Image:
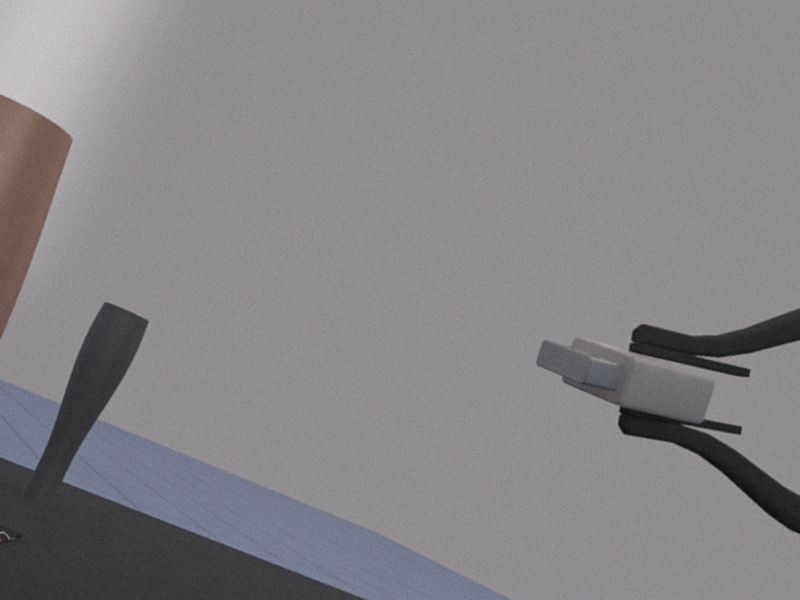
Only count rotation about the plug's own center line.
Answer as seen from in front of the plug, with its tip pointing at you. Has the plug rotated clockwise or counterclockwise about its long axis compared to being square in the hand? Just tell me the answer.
Clockwise
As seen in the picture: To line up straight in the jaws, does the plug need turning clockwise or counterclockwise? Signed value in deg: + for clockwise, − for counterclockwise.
-10.2
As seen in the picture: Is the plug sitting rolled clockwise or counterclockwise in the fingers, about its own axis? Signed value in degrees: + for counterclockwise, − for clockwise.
-10.2
